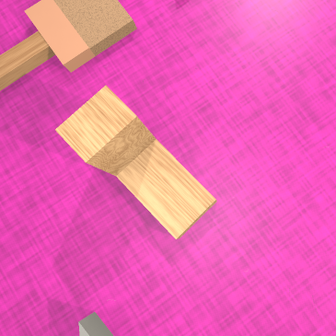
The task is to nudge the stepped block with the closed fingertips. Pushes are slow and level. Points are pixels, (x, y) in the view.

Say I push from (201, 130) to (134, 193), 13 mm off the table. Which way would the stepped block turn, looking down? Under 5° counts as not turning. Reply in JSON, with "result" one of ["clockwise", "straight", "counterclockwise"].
{"result": "clockwise"}
